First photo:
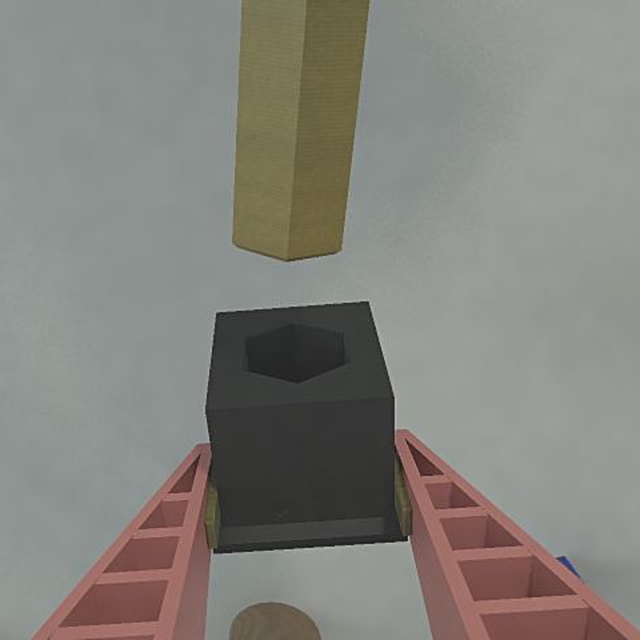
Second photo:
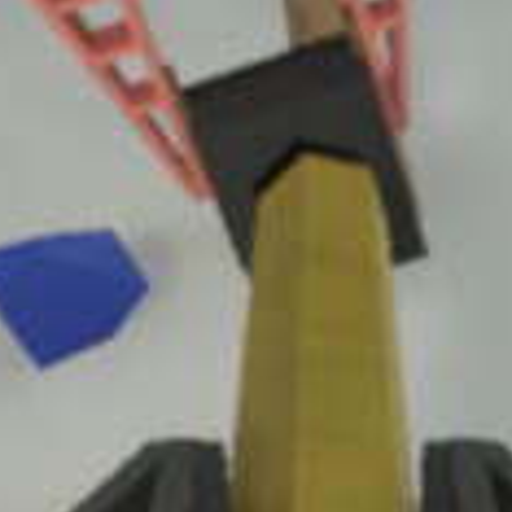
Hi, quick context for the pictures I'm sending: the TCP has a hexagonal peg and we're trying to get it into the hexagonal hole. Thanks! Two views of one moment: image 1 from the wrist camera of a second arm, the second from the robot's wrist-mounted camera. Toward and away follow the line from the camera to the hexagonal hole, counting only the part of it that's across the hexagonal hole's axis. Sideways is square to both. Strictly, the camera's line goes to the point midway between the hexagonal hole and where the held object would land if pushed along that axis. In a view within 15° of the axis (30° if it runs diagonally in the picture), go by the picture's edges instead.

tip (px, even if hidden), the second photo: (323, 210)
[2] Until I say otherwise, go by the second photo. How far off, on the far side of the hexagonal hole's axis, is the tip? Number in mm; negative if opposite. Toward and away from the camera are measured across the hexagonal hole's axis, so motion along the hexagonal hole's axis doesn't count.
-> -4
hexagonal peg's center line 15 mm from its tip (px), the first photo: (296, 113)
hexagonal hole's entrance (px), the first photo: (295, 349)
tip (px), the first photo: (286, 240)
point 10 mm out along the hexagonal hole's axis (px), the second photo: (325, 223)
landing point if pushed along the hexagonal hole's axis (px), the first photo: (295, 367)
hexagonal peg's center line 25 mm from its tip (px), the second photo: (323, 306)
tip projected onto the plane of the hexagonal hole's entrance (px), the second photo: (304, 166)
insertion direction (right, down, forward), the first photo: [0.08, 0.87, 0.48]
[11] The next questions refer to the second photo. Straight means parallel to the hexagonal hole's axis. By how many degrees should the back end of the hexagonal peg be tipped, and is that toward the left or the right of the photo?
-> 8.1°, toward the right.
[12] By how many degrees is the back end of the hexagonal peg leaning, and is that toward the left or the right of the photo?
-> 8.1°, toward the left.
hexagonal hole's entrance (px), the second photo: (315, 197)
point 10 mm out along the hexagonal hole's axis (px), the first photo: (290, 283)
